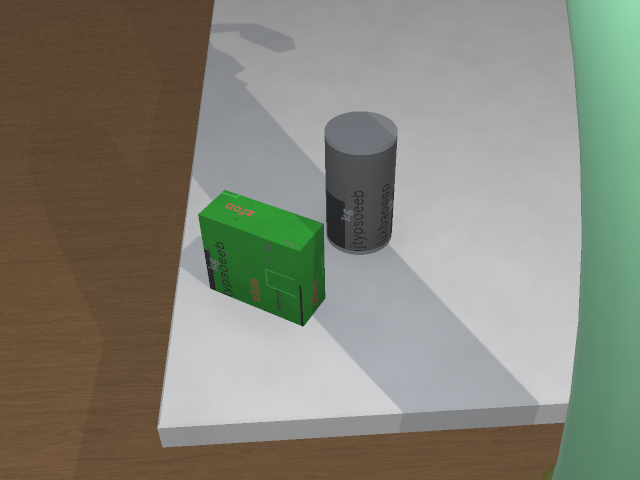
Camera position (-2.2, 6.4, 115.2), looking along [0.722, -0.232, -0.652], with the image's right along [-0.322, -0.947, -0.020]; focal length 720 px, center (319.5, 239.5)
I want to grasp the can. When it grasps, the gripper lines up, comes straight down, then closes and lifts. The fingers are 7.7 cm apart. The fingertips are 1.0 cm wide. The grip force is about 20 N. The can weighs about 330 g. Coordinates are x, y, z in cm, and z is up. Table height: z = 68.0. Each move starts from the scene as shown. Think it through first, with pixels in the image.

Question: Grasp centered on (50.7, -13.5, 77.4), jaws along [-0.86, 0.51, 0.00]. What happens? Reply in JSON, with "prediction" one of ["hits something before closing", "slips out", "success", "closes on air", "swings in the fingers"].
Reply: Open fingertips: (339, 175) and (354, 130)
Their height above the table: 9.4 cm
Way in: clear.
The fingers overlap it by 2.8 cm from their tips.
Width at the pads: 6.3 cm
Once gripped, the pads press on it about 15° from head-on.
Weight: about 330 g
Center of mass: (359, 184), 1.3 cm horizontally from the middle of where it's gripped
The pads can hold that.
Answer: {"prediction": "success"}

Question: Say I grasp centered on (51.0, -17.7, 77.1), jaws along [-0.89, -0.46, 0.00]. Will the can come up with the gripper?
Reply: Open fingertips: (358, 130) and (420, 160)
Their height above the table: 9.1 cm
Way in: clear.
The fingers overlap it by 3.1 cm from their tips.
They only catch its edge, so the first finger pushes it aside.
Answer: No

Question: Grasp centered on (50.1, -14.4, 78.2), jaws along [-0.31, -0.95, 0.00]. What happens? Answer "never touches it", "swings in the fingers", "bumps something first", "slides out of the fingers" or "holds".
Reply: Open fingertips: (317, 147) and (401, 145)
Their height above the table: 10.2 cm
Way in: clear.
The fingers overlap it by 2.0 cm from their tips.
Width at the pads: 6.5 cm
Once gripped, the pads press on it head-on.
Weight: about 330 g
Center of mass: (359, 184), 0.4 cm horizontally from the middle of where it's gripped
The pads can hold that.
Answer: holds

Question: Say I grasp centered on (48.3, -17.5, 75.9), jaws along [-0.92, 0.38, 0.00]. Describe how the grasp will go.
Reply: Open fingertips: (396, 195) and (395, 147)
Their height above the table: 7.9 cm
Way in: clear.
The fingers overlap it by 4.3 cm from their tips.
They only catch its edge, so the first finger pushes it aside.
Answer: A finger catches its edge, and pushes it aside.
